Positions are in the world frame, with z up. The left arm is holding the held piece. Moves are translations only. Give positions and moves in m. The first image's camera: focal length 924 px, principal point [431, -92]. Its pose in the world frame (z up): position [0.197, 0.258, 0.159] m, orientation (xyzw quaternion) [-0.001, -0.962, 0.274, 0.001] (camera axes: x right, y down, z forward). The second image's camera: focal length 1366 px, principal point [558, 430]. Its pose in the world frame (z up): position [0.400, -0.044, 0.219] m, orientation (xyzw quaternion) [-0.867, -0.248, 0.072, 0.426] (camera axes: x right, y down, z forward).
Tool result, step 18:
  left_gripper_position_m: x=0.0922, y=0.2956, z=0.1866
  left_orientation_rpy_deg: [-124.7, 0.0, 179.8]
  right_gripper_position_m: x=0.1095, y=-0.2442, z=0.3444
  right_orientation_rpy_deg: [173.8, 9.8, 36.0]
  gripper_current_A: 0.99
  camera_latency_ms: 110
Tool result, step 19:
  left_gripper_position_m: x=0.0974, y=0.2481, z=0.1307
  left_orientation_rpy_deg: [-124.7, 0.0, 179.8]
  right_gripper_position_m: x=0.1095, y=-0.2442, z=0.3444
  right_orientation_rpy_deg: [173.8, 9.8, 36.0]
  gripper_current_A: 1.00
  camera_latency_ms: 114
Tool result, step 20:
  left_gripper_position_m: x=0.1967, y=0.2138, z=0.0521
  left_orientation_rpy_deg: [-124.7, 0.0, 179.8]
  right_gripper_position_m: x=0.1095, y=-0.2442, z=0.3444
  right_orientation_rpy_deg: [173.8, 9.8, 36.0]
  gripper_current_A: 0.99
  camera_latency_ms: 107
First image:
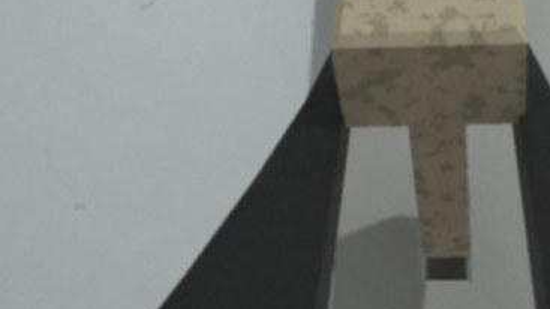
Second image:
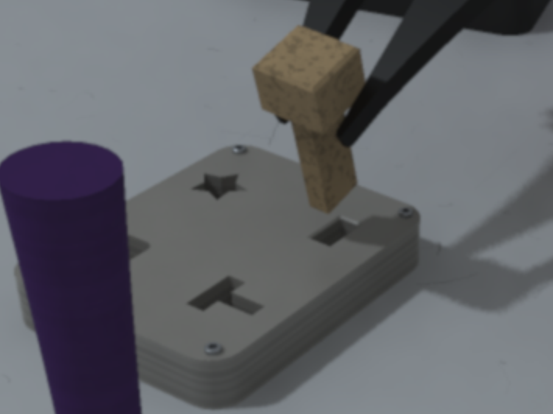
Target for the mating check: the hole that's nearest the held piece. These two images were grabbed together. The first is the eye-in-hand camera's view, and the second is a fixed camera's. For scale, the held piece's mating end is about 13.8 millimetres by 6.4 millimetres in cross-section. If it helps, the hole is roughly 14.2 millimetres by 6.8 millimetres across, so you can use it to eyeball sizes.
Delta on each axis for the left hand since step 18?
x=0.1045, y=-0.0818, z=-0.1345
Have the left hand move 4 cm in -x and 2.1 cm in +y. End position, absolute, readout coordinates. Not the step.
x=0.1567, y=0.2348, z=0.0521
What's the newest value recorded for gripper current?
0.99 A
